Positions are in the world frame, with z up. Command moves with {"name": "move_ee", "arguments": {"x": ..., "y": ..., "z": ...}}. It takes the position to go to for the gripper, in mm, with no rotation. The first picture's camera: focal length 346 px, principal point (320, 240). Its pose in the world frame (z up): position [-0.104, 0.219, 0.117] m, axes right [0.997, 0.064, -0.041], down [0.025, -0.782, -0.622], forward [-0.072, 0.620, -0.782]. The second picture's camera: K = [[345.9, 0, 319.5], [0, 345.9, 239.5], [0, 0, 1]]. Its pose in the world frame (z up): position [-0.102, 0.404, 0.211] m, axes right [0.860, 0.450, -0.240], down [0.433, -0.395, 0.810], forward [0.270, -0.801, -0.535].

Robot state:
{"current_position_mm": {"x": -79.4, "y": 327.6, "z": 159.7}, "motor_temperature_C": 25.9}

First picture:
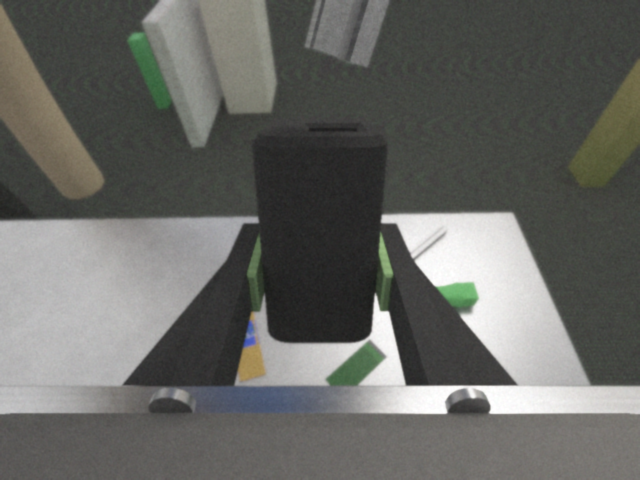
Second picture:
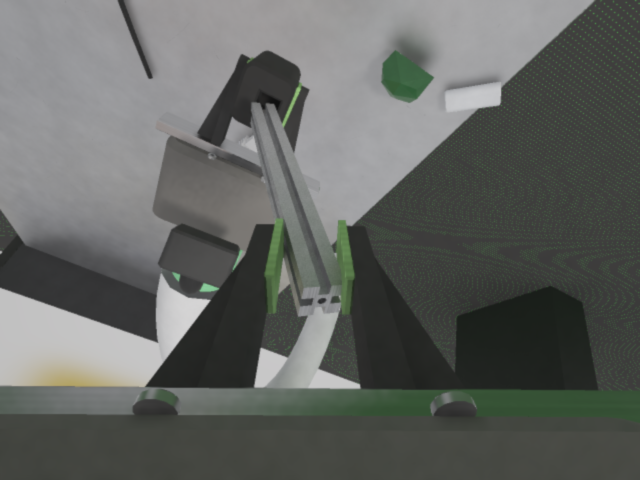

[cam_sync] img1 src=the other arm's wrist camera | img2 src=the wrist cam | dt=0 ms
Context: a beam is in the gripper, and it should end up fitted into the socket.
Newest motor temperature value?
25.9 C
